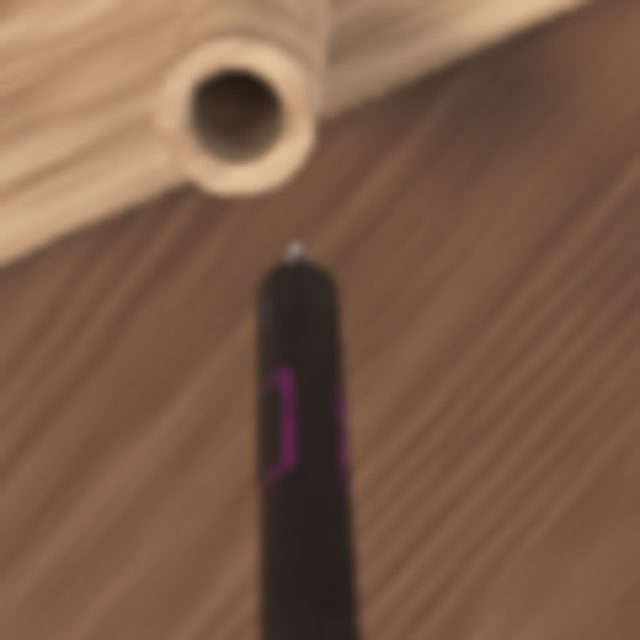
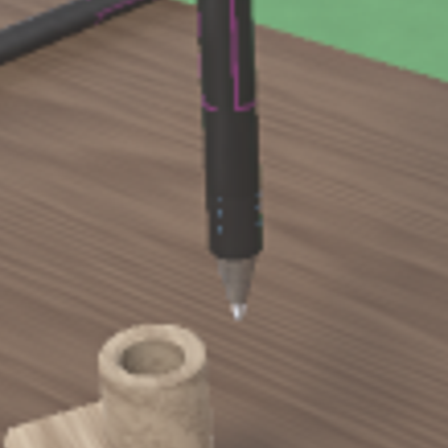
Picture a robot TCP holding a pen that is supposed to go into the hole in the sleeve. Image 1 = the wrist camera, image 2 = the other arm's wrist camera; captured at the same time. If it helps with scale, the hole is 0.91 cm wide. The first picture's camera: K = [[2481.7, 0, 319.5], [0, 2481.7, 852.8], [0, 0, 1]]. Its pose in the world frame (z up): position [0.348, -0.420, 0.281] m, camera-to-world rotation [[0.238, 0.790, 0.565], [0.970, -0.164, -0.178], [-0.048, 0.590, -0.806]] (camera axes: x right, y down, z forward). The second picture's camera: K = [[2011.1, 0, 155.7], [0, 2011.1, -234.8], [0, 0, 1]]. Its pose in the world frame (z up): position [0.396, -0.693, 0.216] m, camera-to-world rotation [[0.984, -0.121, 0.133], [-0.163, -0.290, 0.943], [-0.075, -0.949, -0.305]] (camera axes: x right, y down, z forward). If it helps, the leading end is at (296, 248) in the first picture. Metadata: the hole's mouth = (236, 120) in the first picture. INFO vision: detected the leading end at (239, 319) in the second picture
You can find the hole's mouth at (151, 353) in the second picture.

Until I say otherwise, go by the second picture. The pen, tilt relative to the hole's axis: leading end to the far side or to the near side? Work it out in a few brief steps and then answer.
Leading end at (239, 319)
30 mm back along its center line: (229, 118)
If it were straight, that would be at (225, 125)
The difference has a component of 7.2 px to the far side
At about 3.55 px/mm, that's 7.2 / 3.55 = 2.0 mm
Its rear end leans asin(2.0 / 30) = 4° that way, so its leading end points to the near side
Answer: near side

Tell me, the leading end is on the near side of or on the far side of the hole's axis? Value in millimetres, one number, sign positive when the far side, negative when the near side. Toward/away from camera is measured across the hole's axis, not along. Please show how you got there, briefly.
The second picture: leading end at (239, 319), hole at (151, 353)
The first picture: leading end at (296, 248), hole at (236, 120)
Let g be the gap along the axis, d the offset away from the second picture's camera, and s the offset to the right in the second picture
s ≈ 12.3 mm
In the second picture it looks 3.3 mm out along the axis: 0.83 g + 0.56 d - 0.01 s = 3.3
In the first picture it looks 8.0 mm across the axis (right is positive): 0.95 d + 0.32 s = 8.0
Solving: g = 1.2 mm, d = 4.3 mm
Answer: 4.3

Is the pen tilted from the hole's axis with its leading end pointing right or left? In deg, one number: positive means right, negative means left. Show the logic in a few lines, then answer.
Leading end at (239, 319)
30 mm back along its center line: (229, 118)
If it were straight, that would be at (225, 125)
The difference has a component of 5.7 px right
At about 7.44 px/mm, that's 5.7 / 7.44 = 0.8 mm
Its rear end leans asin(0.8 / 30) = 2° that way, so its leading end points left
Answer: -2

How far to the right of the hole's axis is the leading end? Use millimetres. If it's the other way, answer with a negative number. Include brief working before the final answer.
Leading end at (239, 319), hole at (151, 353)
Gap along the axis ≈ 1.3 mm
Pushed straight in, it lands at (239, 328)
Its miss has a component of 89.6 px right
Scale that way ≈ 7.27 px/mm
Offset = 89.6 / 7.27 = 12.3 mm
Answer: 12.3
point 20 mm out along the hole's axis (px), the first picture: (219, 202)
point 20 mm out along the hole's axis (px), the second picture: (140, 224)
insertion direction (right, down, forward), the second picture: [0.08, 0.95, 0.30]
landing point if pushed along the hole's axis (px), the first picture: (297, 243)
